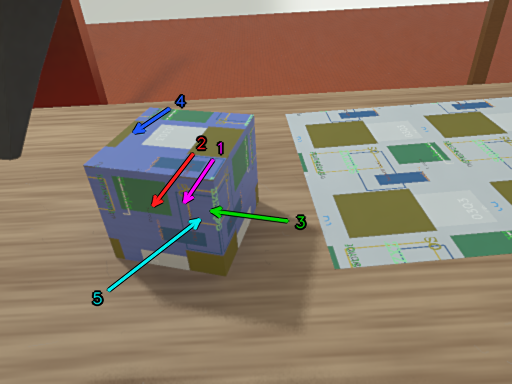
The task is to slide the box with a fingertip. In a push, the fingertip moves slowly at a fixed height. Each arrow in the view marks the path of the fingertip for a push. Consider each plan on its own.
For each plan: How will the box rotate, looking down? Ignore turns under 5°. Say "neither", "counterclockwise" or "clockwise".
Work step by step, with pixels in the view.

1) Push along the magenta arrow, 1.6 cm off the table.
Center of mass: (185, 185)
Path: (212, 160) to (184, 201)
Looking along the push, its line passes 0.6 cm right of the center of mass.
Pushing on the right turns it counterclockwise.
Answer: counterclockwise

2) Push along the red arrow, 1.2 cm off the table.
Center of mass: (185, 185)
Path: (192, 154) to (153, 205)
Looking along the push, its line passes 2.8 cm right of the center of mass.
Pushing on the right turns it counterclockwise.
Answer: counterclockwise
